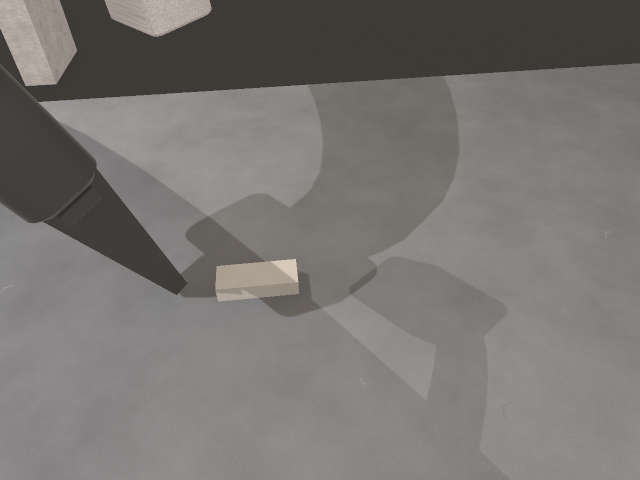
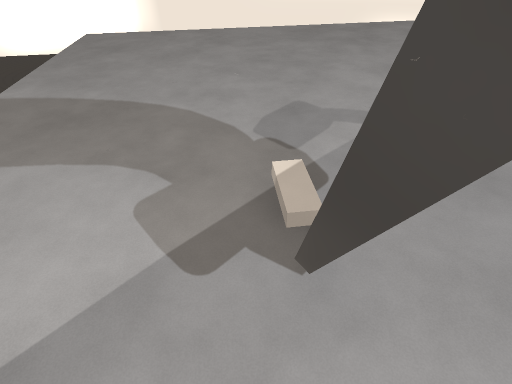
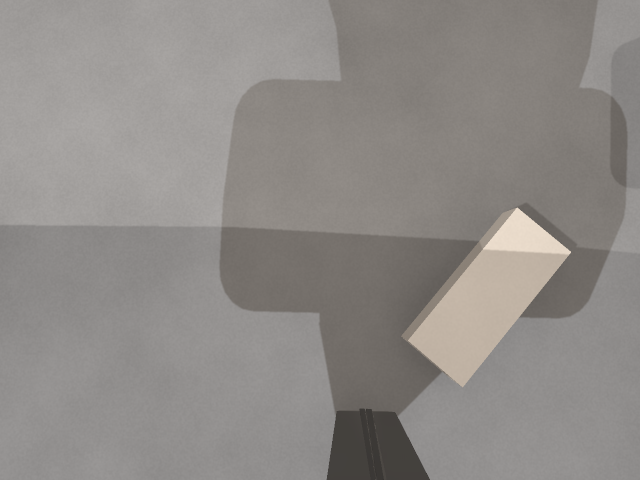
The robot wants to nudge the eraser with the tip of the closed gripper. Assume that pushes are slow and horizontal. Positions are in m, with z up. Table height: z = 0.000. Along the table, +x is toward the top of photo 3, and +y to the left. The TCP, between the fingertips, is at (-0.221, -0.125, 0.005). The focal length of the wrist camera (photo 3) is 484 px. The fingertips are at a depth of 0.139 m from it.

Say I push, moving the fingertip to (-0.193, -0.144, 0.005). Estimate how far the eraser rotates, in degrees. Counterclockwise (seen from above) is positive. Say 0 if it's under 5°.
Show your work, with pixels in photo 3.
The push goes from (364, 422) to (427, 325).
In photo 3, it goes mostly up.
The center of mass is at (483, 295).
The push's line passes left of the center of mass.
Pushing up, left of the center of mass, turns it clockwise.
Answer: -6
